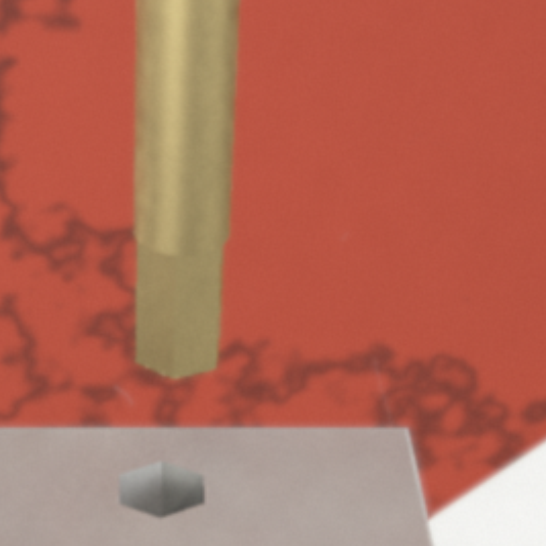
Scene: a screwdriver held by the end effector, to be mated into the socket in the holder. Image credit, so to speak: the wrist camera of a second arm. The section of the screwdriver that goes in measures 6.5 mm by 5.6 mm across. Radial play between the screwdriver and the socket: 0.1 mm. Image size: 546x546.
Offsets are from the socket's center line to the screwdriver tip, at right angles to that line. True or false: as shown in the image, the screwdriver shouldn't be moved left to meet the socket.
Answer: False
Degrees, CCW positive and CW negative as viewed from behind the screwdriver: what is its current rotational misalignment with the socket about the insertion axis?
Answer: -6°
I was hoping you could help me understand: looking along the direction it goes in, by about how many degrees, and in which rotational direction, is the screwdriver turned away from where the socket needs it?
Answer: 6° clockwise
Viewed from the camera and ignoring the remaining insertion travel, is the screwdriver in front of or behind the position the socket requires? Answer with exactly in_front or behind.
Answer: behind
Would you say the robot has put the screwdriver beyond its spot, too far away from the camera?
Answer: Yes
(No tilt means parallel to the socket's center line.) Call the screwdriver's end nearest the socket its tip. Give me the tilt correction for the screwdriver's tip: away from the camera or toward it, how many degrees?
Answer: Toward the camera, 2°
